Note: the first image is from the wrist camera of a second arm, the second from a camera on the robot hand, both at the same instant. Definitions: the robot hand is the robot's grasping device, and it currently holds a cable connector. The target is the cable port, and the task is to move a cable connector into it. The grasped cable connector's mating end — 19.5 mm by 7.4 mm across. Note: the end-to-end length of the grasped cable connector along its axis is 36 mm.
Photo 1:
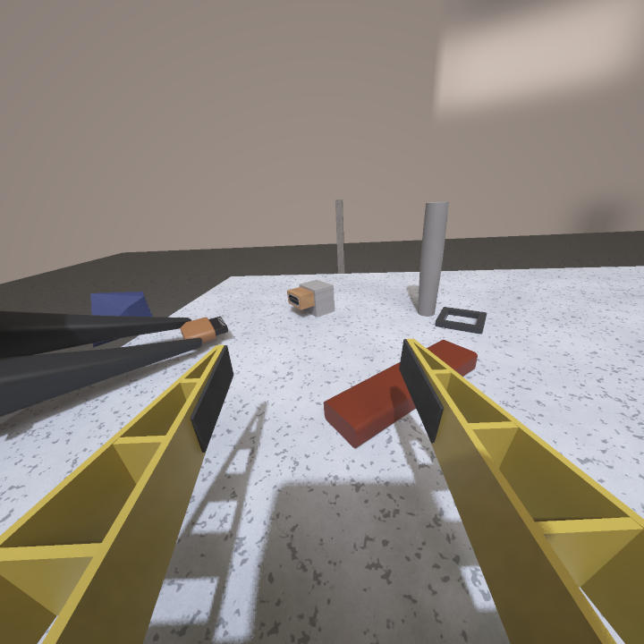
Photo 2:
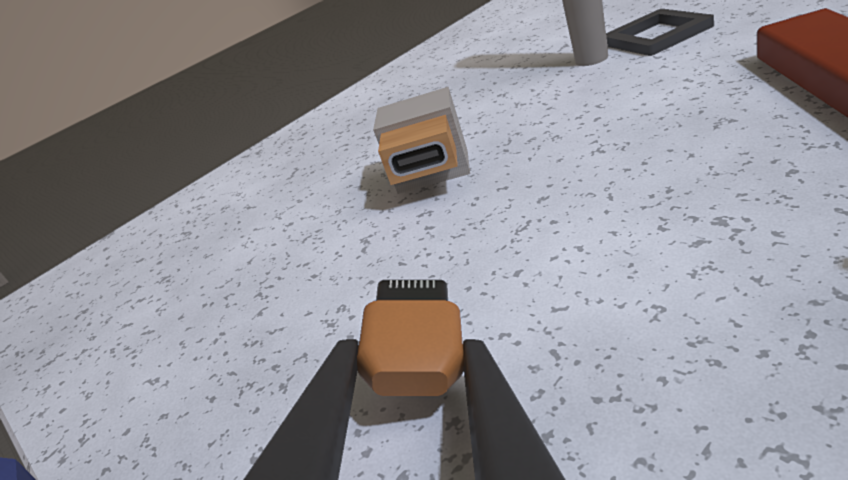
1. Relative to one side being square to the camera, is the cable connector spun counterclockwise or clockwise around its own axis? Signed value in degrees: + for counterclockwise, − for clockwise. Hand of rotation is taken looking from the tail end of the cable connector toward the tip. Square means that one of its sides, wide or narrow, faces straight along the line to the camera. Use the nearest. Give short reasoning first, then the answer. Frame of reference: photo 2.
Across its tip, its midline runs from [377, 289] to [447, 289]
Square to the camera, that would run from [377, 288] to [447, 290]
So it's rolled about 2° counterclockwise
=> +2
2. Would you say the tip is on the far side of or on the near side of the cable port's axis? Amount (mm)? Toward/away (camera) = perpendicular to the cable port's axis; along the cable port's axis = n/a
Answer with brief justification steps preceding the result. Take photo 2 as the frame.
Photo 2: tip at [412, 289], cable port at [418, 159]
Photo 1: tip at [224, 323], cable port at [293, 299]
Let g be the gap along the axis, d the offset away from photo 2's camera, and s the offset to the right in photo 2
s ≈ 0.0 mm
In photo 2 it looks 36.1 mm out along the axis: 0.43 g + 0.9 d = 36.1
In photo 1 it looks 68.2 mm out along the axis: 0.9 g + 0.29 d - 0.32 s = 68.2
Solving: g = 74.3 mm, d = 4.6 mm
=> 4.6 mm to the far side
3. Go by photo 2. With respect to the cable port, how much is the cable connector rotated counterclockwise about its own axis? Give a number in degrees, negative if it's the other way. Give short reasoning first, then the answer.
Across its tip, its midline runs from [377, 289] to [447, 289]
Matched to the cable port, that would run from [379, 298] to [446, 281]
So it's rolled about 18° clockwise
=> -18
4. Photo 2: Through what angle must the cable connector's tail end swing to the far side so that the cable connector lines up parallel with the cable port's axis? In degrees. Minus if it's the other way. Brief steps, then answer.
If it were straight, the cable connector would be seen about 38° from end-on
It's seen about 37° from end-on
Its tail end leans 38 - 37 = 1° to the near side, so its tip points to the far side
=> +1
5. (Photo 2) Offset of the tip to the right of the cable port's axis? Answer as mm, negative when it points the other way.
0.0
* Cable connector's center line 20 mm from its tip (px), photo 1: [202, 330]
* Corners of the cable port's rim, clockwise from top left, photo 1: [288, 294], [298, 298], [299, 306], [289, 301]
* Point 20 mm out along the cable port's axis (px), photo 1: [276, 304]
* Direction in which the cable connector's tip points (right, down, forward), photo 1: [0.81, -0.28, 0.51]
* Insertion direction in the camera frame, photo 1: [0.82, -0.29, 0.50]
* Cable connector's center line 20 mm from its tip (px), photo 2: [411, 337]
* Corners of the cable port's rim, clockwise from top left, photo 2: [389, 156], [440, 142], [446, 161], [396, 175]
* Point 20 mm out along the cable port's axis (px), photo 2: [417, 183]
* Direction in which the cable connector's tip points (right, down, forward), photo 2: [0.00, -0.53, 0.85]
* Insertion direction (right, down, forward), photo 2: [0.01, -0.54, 0.84]
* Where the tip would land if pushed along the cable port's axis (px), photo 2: [417, 170]
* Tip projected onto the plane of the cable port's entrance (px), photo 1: [293, 303]
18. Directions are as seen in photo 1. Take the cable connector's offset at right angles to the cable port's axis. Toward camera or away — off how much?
3.3 mm away from the camera.
